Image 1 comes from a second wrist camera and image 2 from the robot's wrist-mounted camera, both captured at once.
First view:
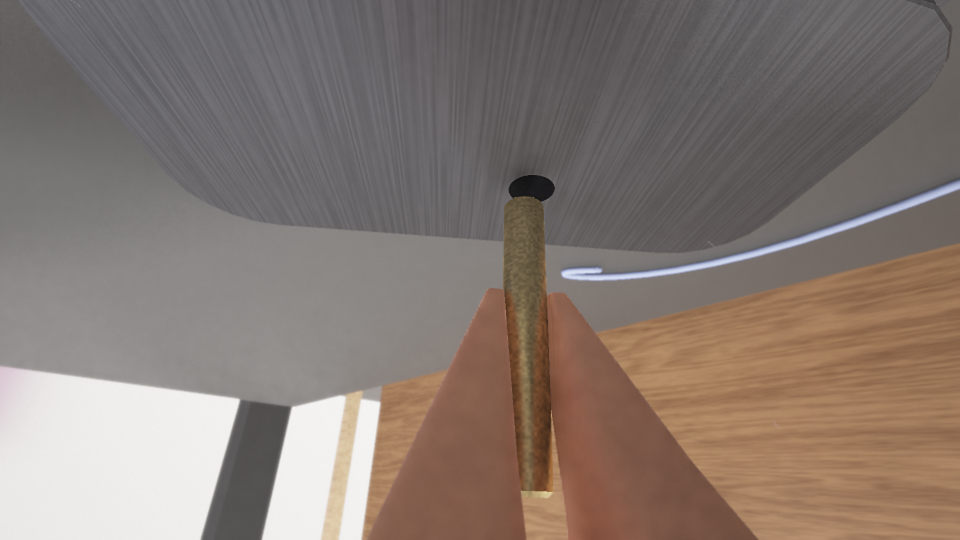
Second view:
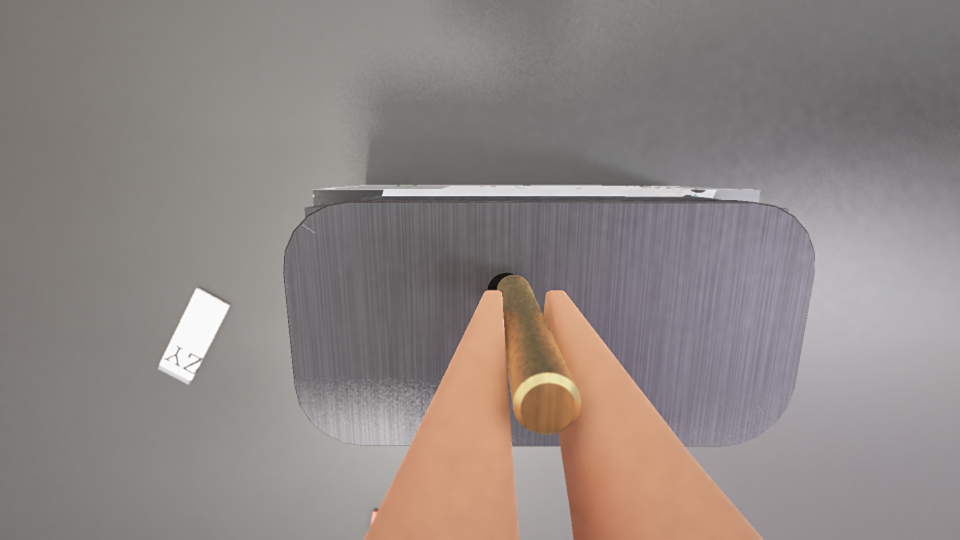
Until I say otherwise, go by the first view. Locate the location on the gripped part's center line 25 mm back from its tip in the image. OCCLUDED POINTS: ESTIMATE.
[524, 327]
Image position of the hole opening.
[531, 189]
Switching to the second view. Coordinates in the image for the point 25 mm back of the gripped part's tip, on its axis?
[524, 328]
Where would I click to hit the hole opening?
[506, 291]
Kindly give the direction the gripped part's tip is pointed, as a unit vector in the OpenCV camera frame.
[0.00, -0.21, 0.98]
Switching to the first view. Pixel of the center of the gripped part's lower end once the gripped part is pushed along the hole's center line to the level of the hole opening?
[523, 192]
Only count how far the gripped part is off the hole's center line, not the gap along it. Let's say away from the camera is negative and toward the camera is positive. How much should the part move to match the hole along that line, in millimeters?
+0.8 mm
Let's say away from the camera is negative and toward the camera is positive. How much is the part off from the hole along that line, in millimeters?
-0.8 mm
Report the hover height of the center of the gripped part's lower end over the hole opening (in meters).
0.0031
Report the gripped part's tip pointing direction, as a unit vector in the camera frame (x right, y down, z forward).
[0.04, -0.89, 0.45]
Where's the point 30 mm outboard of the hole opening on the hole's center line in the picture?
[534, 336]
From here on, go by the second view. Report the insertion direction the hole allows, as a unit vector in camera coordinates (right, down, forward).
[0.00, -0.21, 0.98]
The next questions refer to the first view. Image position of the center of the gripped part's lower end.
[523, 205]
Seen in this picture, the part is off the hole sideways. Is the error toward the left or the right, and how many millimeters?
Toward the left, 1.6 mm
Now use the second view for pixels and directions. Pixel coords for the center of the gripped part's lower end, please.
[513, 290]
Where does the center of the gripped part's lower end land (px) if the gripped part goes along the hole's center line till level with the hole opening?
[512, 287]
